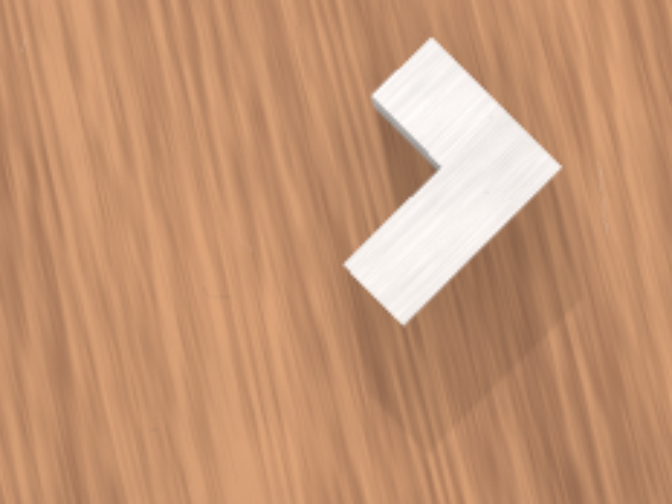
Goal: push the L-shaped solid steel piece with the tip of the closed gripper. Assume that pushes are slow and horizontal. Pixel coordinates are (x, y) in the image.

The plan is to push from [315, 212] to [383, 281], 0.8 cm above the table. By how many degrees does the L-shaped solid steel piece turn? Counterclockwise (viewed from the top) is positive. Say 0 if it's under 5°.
21
